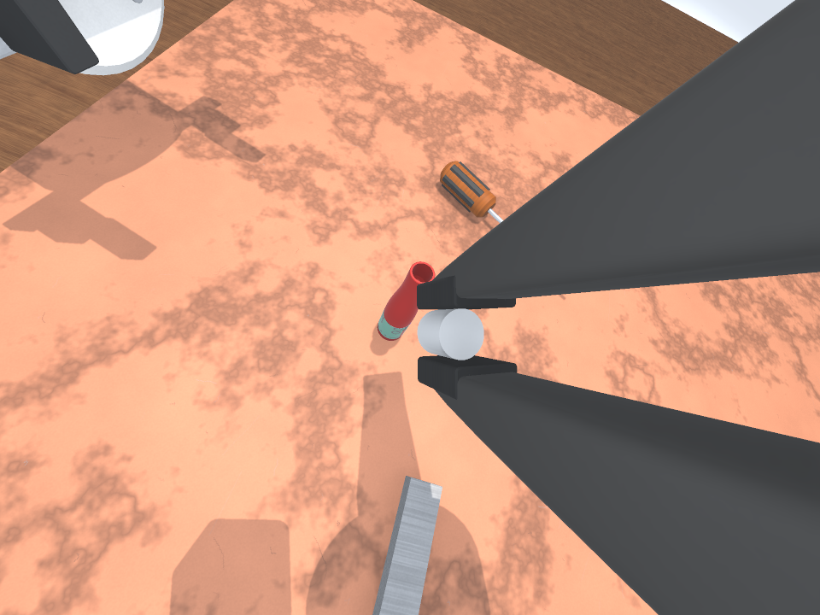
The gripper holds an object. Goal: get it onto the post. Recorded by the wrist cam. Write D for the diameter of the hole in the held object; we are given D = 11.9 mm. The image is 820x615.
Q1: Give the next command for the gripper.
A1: Swing the object's rear end 8.0° left and 19.8° up in the image, pivoting on its lower end. Move the object 3.7 mm left and 26.5 mm up in the image. Then slide it straight on.

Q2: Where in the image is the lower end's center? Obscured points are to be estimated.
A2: (437,332)

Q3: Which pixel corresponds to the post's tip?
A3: (422,272)

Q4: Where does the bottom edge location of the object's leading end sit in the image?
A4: (434,354)

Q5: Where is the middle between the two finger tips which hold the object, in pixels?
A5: (443,332)

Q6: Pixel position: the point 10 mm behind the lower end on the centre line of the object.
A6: (450,333)

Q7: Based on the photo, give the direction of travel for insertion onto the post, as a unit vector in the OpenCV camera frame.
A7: [-0.24, 0.38, 0.89]

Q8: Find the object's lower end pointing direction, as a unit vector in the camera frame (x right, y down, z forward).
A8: [-0.36, 0.03, 0.93]

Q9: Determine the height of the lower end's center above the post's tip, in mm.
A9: 4.8

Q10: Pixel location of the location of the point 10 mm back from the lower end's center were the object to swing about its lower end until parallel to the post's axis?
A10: (447,322)

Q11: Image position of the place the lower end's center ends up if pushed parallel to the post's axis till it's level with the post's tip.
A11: (433,336)
